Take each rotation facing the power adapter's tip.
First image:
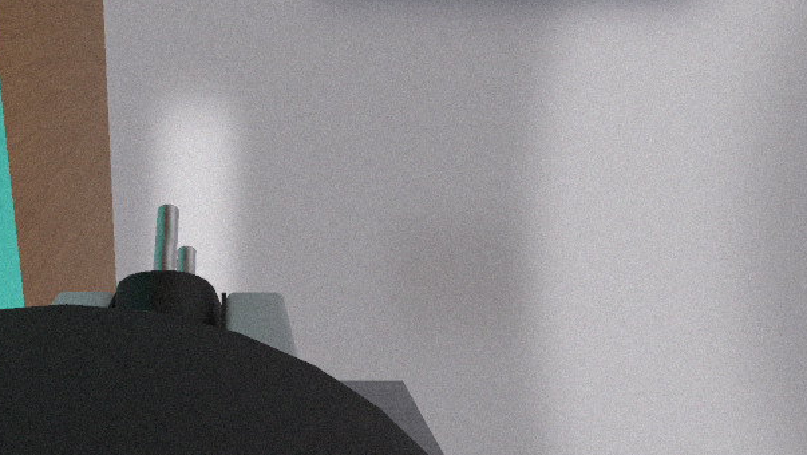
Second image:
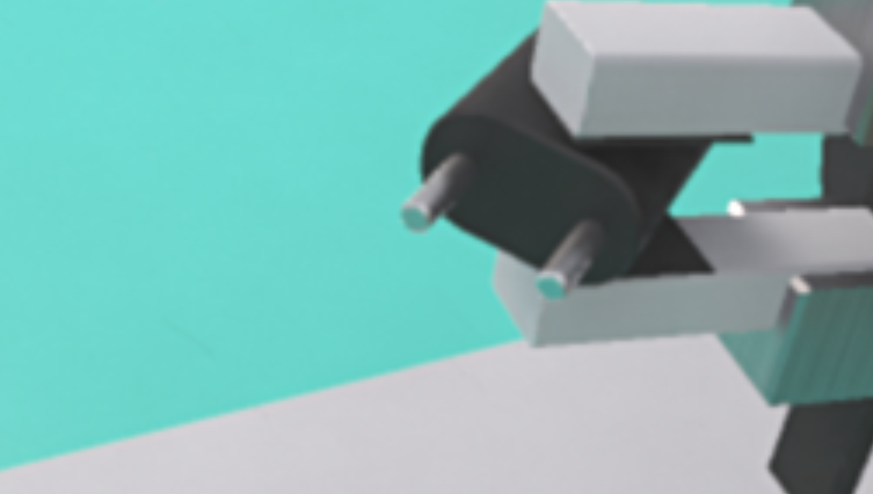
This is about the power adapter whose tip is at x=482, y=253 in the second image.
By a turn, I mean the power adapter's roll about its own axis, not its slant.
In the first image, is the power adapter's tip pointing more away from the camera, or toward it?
away
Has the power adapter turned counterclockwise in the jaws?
no
